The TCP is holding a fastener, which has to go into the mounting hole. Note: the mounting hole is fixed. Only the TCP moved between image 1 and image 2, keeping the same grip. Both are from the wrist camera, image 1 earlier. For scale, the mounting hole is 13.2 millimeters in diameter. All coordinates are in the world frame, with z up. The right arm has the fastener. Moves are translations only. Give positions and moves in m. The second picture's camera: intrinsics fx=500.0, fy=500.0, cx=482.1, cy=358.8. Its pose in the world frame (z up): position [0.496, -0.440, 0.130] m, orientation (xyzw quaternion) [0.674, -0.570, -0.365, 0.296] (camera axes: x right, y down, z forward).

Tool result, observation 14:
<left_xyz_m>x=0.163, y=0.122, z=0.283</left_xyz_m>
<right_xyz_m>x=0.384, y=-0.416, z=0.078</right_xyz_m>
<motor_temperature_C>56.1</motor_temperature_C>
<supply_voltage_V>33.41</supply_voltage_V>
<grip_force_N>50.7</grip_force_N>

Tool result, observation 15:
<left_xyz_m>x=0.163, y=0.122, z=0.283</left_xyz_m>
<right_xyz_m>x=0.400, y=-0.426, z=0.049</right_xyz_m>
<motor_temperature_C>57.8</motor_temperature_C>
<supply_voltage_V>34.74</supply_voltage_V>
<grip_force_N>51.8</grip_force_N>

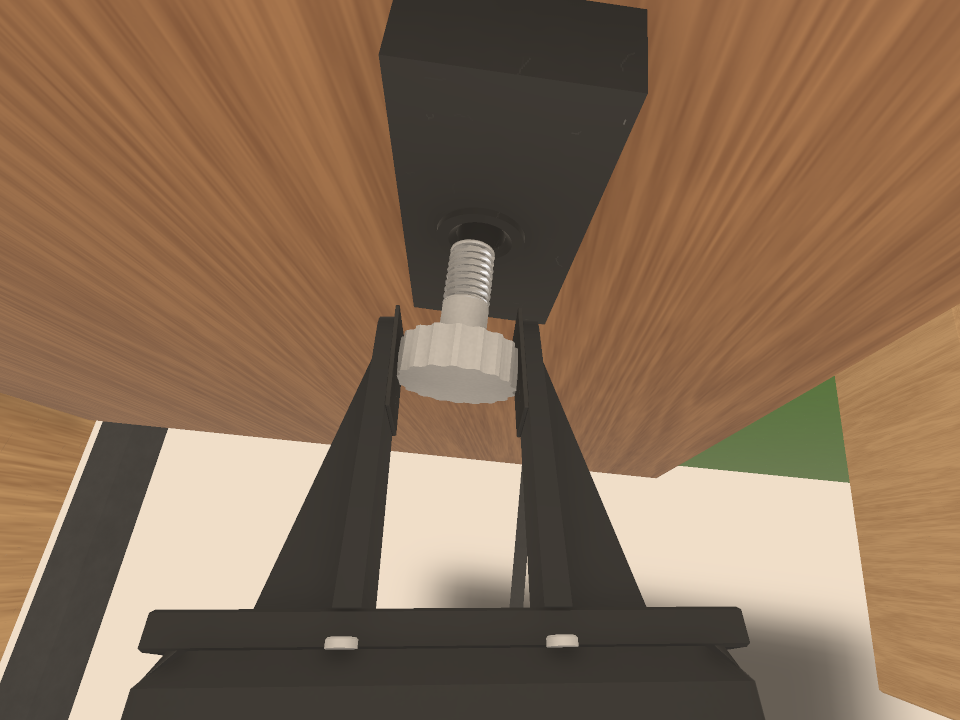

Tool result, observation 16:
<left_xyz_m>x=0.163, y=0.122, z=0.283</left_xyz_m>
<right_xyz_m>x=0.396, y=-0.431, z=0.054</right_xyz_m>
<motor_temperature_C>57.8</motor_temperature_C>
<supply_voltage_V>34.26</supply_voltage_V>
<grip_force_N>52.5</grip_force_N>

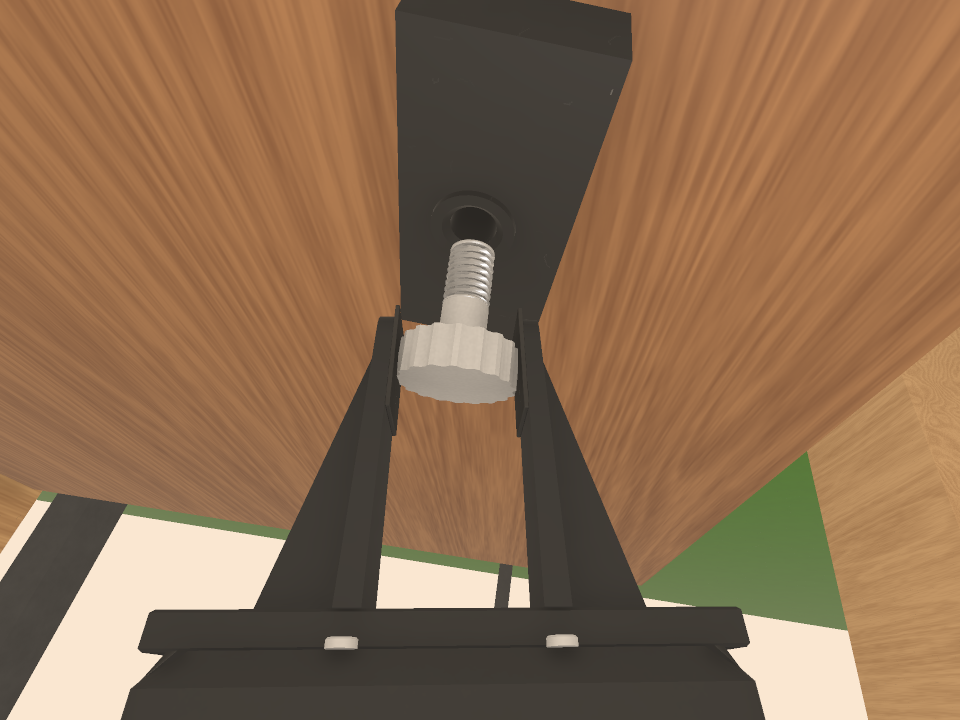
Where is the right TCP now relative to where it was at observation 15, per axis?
x=-0.004, y=-0.005, z=0.005
